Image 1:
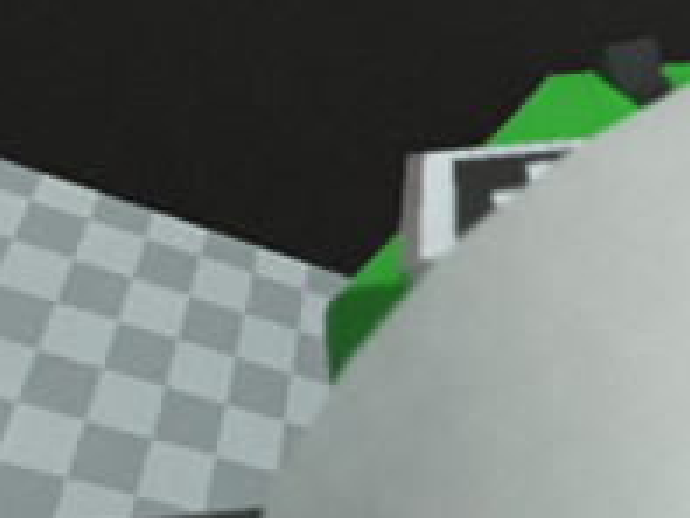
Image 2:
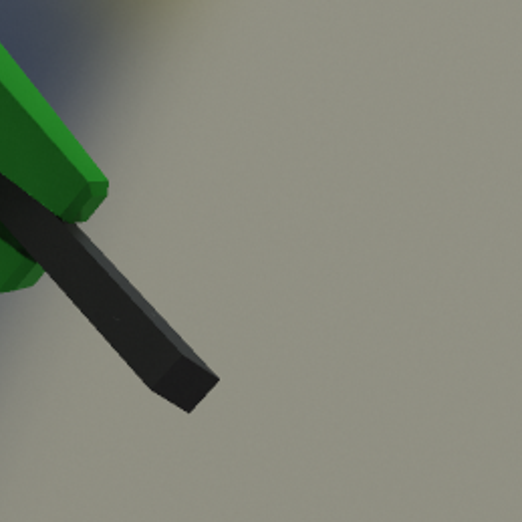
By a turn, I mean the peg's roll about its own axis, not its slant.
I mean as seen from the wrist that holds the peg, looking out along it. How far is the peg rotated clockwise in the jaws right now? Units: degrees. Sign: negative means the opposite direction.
-7

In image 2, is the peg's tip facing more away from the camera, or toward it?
toward
